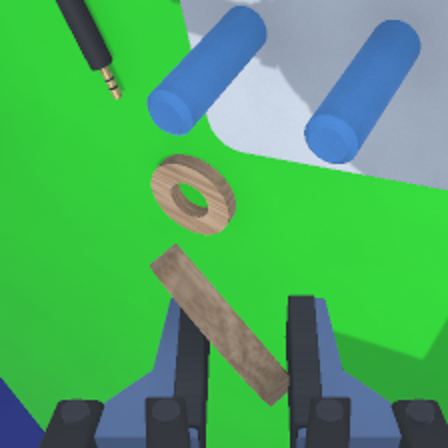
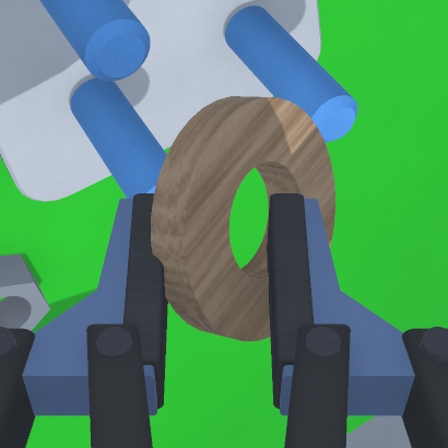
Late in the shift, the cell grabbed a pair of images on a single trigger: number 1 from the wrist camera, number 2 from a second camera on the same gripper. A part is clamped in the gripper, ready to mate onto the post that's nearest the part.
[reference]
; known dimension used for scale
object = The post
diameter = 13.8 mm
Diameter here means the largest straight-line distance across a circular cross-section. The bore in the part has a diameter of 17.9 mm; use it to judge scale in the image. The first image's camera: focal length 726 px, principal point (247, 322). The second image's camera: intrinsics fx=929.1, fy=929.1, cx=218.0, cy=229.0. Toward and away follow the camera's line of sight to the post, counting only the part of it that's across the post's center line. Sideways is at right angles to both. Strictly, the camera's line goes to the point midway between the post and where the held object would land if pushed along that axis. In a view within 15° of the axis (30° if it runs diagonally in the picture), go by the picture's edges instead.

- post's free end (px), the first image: (327, 145)
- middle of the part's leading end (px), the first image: (236, 313)
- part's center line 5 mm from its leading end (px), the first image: (217, 330)
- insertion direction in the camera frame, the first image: [0.46, -0.72, 0.52]
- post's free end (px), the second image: (121, 56)
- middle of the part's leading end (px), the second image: (233, 215)
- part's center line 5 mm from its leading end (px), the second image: (258, 219)
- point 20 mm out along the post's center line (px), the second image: (165, 114)
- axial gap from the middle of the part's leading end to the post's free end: 51 mm
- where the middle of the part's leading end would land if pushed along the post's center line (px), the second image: (107, 46)
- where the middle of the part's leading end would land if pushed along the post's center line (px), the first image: (337, 159)

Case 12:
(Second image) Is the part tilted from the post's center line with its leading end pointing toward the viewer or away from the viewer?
away

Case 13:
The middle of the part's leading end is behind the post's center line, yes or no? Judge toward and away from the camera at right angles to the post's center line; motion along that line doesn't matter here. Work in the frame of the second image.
no

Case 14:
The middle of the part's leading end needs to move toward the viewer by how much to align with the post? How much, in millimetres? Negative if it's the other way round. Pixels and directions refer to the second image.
-4
